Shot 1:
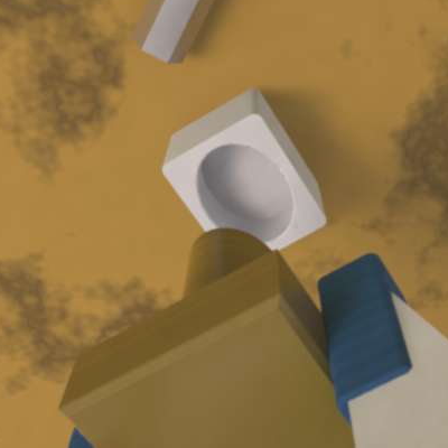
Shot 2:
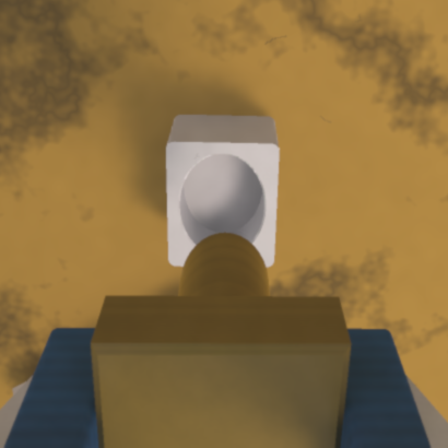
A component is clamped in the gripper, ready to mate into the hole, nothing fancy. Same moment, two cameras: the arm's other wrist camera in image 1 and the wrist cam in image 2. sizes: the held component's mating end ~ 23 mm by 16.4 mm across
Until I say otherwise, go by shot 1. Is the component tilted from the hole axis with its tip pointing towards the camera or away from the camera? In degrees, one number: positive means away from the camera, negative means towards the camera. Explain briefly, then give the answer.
If it were straight, the component would be seen about 33° from end-on
It's seen about 33° from end-on
Its back end leans 33 - 33 = 0°
Answer: 0
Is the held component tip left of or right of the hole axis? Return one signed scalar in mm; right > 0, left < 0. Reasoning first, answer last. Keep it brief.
Tip at (240, 278), hole at (246, 196)
Gap along the axis ≈ 32.4 mm
Pushed straight in, it lands at (241, 198)
Its miss has a component of 4.5 px left
Scale that way ≈ 4.44 px/mm
Offset = 4.5 / 4.44 = 1.0 mm
Answer: -1.0
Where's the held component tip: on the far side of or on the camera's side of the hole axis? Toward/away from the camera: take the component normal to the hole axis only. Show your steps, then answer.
Shot 1: tip at (240, 278), hole at (246, 196)
Shot 2: tip at (224, 285), hole at (222, 207)
Let g be the gap along the axis, d the offset away from shot 1's camera, and s the offset to the right in shot 1
s ≈ -1.0 mm
In shot 1 it looks 14.8 mm out along the axis: 0.44 g + 0.9 d + 0.01 s = 14.8
In shot 2 it looks 14.5 mm out along the axis: 0.45 g - 0.77 d - 0.45 s = 14.5
Solving: g = 32.3 mm, d = 0.6 mm
Answer: Far side
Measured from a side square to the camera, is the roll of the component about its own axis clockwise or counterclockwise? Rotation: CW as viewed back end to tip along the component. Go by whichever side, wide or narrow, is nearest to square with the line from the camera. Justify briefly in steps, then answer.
Across its tip, its midline runs from (204, 297) to (276, 259)
Square to the camera, that would run from (198, 277) to (282, 278)
So it's rolled about 33° counterclockwise
Answer: Counterclockwise
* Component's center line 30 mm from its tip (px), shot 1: (237, 397)
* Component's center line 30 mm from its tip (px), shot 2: (221, 402)
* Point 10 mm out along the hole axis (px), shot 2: (221, 227)
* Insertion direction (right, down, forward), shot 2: [-0.03, -0.37, 0.93]
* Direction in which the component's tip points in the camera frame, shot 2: [-0.04, -0.37, 0.93]
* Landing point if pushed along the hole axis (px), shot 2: (227, 207)
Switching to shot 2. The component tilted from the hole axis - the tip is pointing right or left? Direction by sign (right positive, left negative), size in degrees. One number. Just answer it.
0
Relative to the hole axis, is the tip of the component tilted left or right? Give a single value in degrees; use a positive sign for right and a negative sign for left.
0
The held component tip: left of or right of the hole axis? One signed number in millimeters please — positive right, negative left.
1.2
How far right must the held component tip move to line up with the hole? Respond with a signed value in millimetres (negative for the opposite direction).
-1.2
